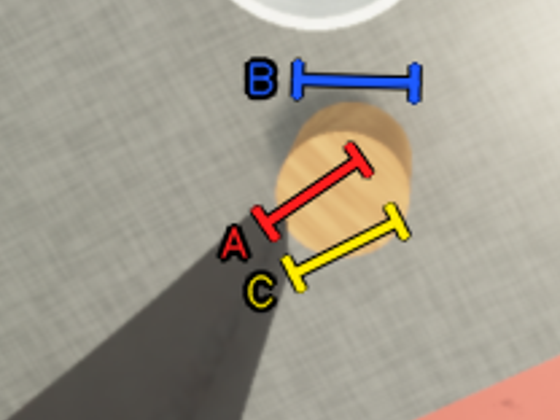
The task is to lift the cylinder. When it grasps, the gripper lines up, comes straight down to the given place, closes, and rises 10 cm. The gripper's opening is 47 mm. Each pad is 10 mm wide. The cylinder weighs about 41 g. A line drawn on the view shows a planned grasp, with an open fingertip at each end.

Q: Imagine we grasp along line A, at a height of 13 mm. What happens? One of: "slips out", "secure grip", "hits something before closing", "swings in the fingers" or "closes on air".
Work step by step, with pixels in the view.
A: Open fingertips: (265, 223) and (358, 160)
Way in: a finger hits the cylinder at (367, 186).
Answer: hits something before closing
